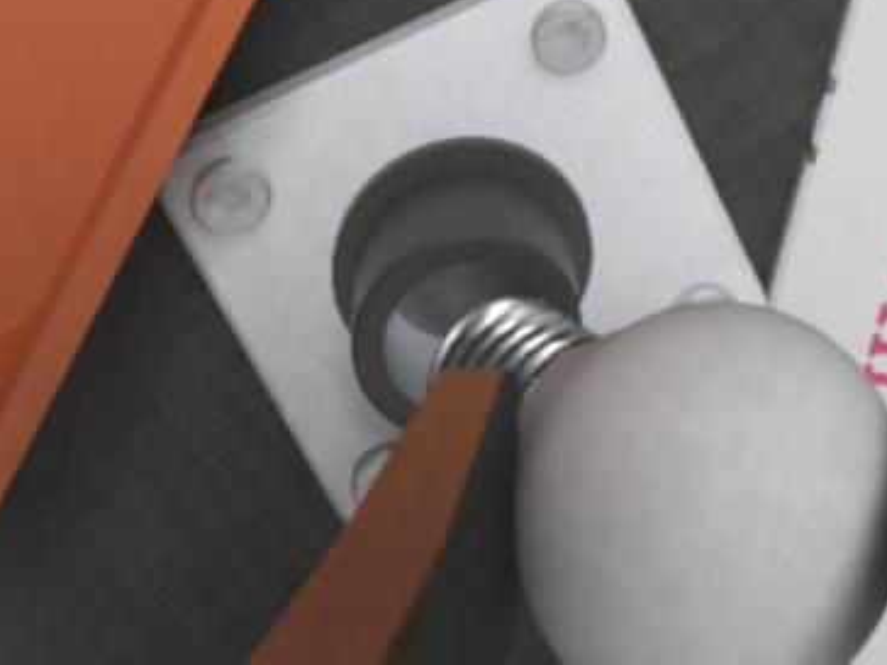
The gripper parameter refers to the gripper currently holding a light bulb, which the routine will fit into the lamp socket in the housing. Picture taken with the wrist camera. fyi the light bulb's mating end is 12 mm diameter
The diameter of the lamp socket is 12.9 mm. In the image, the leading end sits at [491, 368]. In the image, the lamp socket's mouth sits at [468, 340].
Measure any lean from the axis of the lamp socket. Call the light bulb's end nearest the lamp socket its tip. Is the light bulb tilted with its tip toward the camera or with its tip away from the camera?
It's tilted 2° with its tip away from the camera.
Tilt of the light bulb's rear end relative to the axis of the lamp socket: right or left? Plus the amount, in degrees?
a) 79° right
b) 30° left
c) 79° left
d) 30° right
d
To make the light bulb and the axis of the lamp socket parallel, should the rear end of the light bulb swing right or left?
Left
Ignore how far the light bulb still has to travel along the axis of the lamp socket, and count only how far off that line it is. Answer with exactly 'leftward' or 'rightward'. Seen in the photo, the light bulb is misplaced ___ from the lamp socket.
rightward
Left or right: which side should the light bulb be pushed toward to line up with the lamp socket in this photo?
left
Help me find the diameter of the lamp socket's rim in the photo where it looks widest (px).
170
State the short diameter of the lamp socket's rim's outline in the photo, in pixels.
147
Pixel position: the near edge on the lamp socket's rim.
[463, 264]
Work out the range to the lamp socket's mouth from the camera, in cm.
15.5 cm
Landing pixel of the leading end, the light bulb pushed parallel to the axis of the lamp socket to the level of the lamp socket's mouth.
[489, 340]
